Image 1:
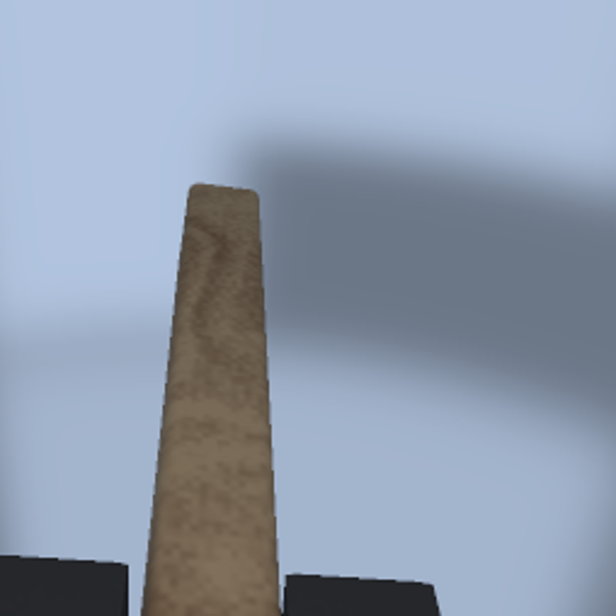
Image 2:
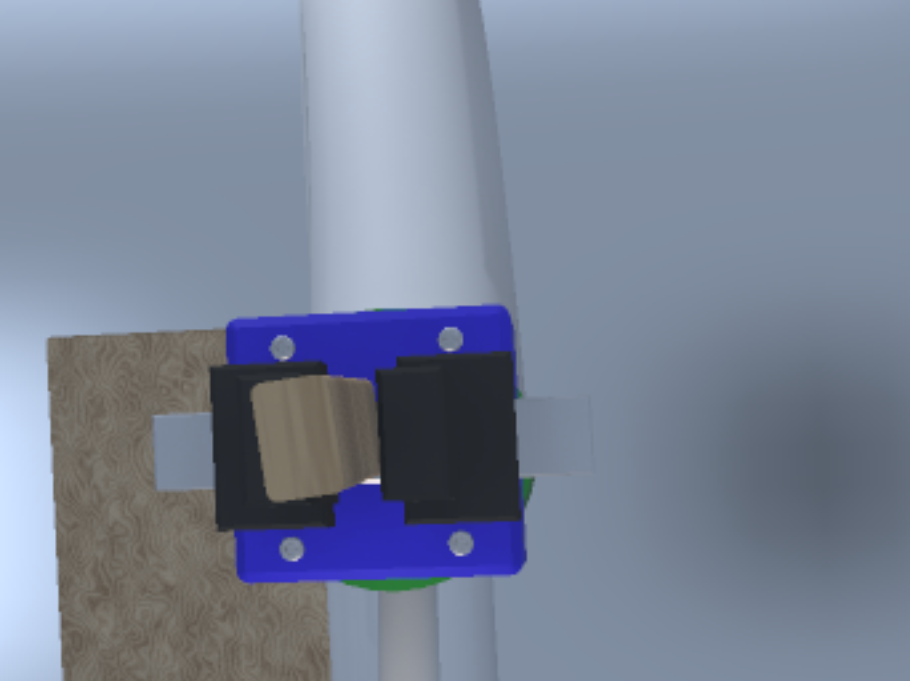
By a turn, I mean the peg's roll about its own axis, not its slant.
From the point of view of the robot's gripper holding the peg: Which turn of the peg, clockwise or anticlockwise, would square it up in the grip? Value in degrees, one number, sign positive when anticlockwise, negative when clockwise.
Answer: 6
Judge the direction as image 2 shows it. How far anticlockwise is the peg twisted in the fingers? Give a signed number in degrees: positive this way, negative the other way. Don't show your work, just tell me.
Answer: 6
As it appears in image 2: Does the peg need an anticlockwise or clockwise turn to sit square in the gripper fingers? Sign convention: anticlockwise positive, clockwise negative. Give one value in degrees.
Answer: -6
